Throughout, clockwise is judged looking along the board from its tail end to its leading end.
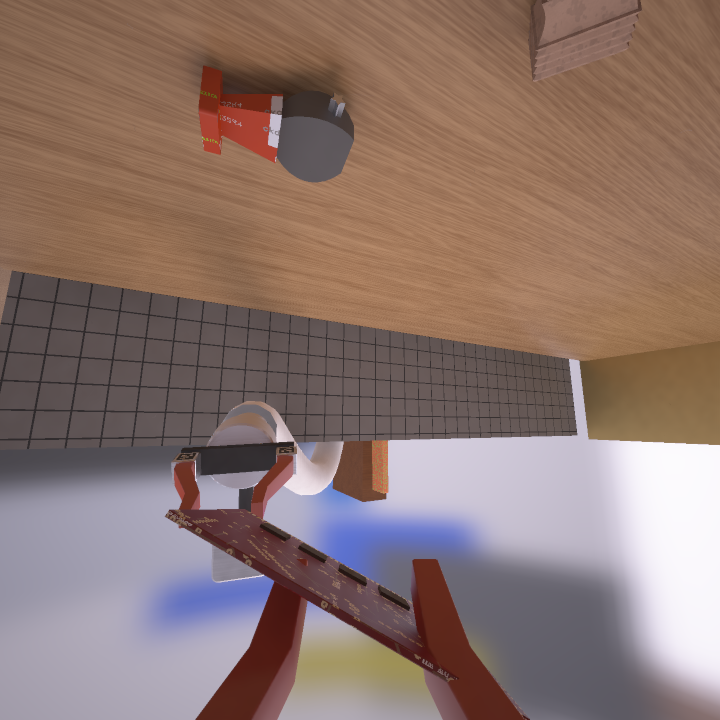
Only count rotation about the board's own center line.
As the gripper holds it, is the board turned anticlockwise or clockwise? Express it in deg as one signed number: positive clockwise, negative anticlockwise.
25
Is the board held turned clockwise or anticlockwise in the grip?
Clockwise
